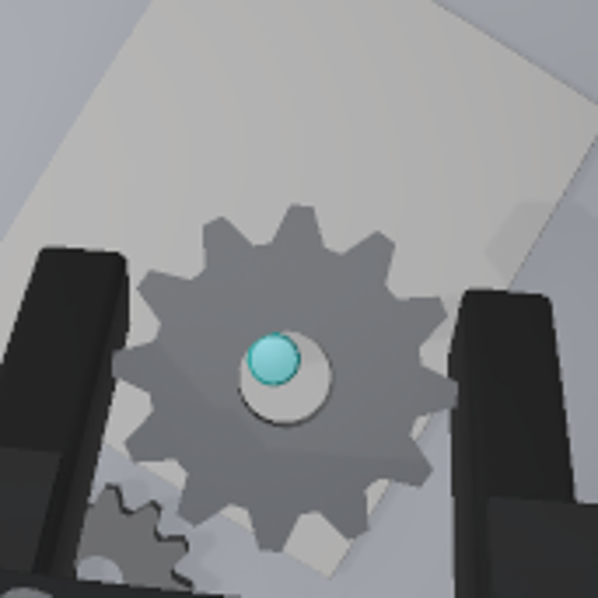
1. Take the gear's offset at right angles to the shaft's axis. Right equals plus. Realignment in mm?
-0.7 mm
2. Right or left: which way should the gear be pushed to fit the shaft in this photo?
It should be pushed to the left.
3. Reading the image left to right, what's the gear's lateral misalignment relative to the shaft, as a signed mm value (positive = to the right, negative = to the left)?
+0.7 mm
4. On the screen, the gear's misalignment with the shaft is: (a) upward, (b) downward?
(b) downward
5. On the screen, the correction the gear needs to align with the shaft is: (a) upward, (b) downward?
(a) upward
